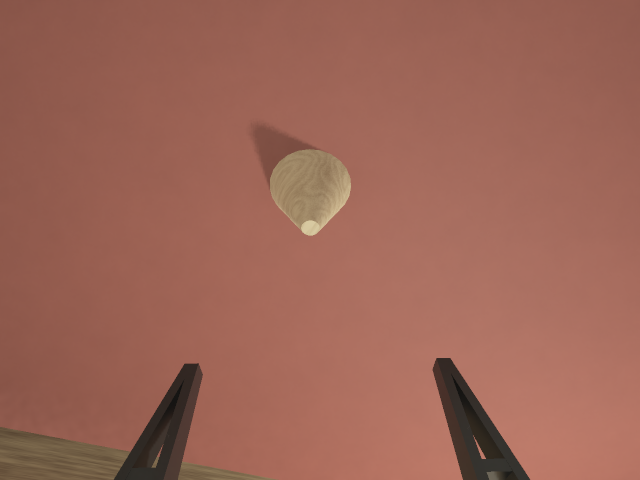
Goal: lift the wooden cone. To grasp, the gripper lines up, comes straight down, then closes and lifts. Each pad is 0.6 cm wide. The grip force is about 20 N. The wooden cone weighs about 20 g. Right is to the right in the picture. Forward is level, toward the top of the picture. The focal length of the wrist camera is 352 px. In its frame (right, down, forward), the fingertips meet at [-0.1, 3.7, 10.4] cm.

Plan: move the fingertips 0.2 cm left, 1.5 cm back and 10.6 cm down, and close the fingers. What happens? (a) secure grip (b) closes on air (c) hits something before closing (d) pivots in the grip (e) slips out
a

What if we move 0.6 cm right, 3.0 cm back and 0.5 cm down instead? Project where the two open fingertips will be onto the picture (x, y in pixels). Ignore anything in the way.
[237, 403] and [429, 398]

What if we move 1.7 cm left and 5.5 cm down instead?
[191, 250] and [357, 247]
